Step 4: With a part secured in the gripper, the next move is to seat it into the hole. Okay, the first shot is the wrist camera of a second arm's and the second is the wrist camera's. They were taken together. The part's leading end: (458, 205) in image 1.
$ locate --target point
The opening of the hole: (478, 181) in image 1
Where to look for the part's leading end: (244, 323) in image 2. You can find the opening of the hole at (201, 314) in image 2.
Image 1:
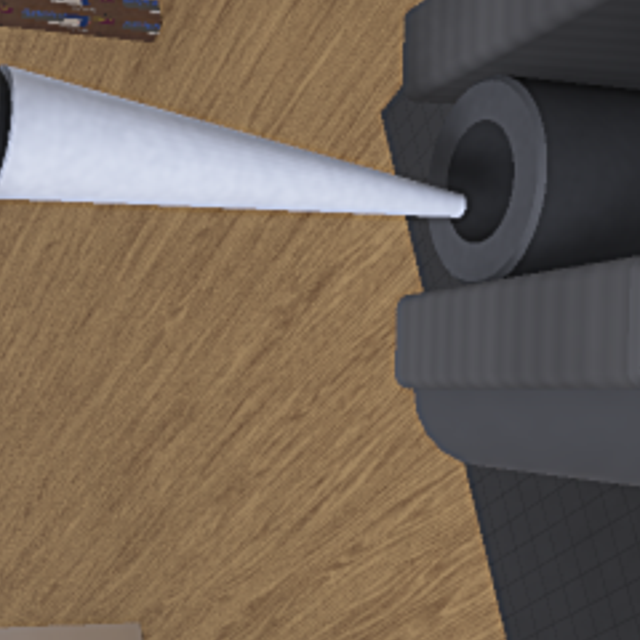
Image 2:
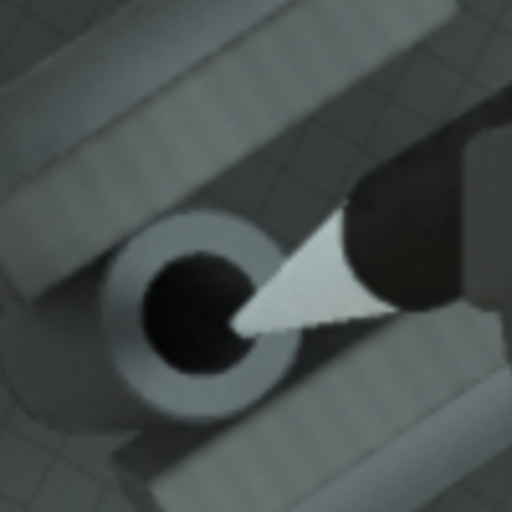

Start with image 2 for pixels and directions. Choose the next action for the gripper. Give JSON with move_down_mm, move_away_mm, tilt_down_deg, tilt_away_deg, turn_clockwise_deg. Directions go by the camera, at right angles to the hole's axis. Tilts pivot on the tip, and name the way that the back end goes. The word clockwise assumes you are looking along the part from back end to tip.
{"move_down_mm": -1.3, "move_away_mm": -2.0, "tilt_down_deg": 5, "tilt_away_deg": -1, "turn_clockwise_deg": 0}
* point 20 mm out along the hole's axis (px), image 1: (199, 159)
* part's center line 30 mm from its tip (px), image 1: (19, 135)
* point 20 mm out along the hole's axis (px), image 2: (291, 290)
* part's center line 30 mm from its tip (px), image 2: (398, 243)
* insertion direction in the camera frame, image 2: [-0.18, 0.02, 0.98]
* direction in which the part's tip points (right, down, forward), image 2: [-0.18, 0.10, 0.98]
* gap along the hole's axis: 2.4 mm
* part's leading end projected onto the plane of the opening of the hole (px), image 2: (234, 326)
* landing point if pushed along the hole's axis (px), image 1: (490, 208)
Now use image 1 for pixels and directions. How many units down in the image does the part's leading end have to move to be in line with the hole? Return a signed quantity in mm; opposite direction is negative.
-1.6
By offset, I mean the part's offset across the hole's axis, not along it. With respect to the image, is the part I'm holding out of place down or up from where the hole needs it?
down
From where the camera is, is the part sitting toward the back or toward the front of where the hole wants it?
front
